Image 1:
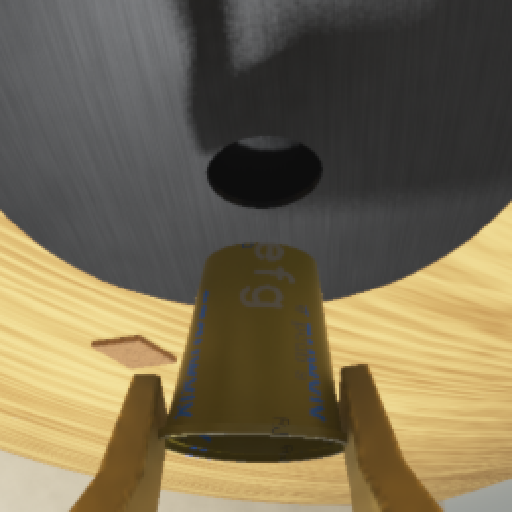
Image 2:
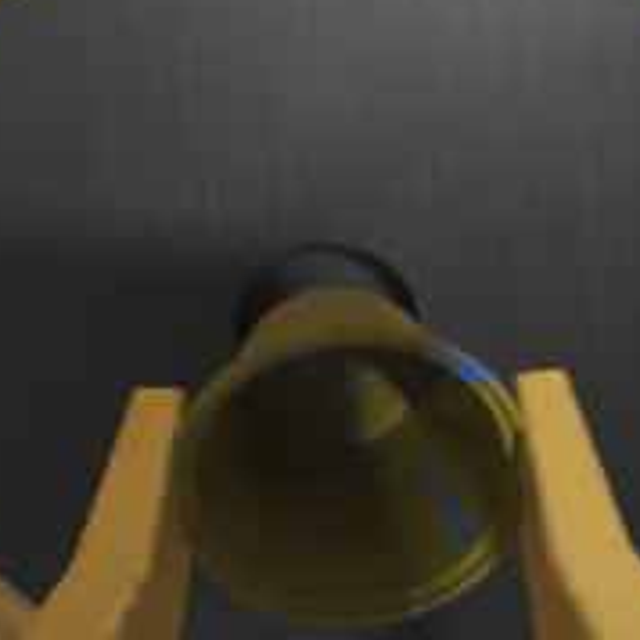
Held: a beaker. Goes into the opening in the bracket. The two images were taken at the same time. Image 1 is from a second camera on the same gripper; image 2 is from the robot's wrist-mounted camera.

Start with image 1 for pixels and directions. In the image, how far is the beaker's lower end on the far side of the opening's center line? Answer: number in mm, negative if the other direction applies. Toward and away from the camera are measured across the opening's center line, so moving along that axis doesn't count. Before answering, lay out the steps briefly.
Image 1: leading end at [260, 269], opening at [264, 175]
Image 2: leading end at [335, 370], opening at [326, 326]
Let g be the gap along the axis, d the offset away from image 1's camera, and s the offset to the right in image 1
s ≈ -1.7 mm
In image 1 it looks 23.1 mm out along the axis: 0.77 g + 0.64 d = 23.1
In image 2 it looks 6.7 mm out along the axis: 0.31 g - 0.95 d + 0.07 s = 6.7
Solving: g = 28.3 mm, d = 2.1 mm
Final answer: 2.1
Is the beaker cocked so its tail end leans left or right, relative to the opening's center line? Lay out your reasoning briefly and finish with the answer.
Leading end at [260, 269]
30 mm back along its center line: [255, 387]
If it were straight, that would be at [262, 385]
The difference has a component of 7.0 px left
At about 4.91 px/mm, that's 7.0 / 4.91 = 1.4 mm
Its tail end leans asin(1.4 / 30) = 3° that way, so its leading end points right
Final answer: left
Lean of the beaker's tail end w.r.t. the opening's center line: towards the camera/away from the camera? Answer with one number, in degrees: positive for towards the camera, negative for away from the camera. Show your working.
If it were straight, the beaker would be seen about 60° from end-on
It's seen about 63° from end-on
Its tail end leans 63 - 60 = 3° away from the camera, so its leading end points towards the camera
Final answer: -3
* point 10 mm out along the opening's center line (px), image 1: [265, 204]
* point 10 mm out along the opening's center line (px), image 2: [325, 345]
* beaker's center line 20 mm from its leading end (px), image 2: [341, 414]
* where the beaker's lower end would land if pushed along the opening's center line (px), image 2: [336, 315]
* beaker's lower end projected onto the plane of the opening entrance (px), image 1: [258, 180]
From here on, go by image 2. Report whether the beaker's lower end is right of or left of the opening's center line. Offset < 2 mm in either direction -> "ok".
ok
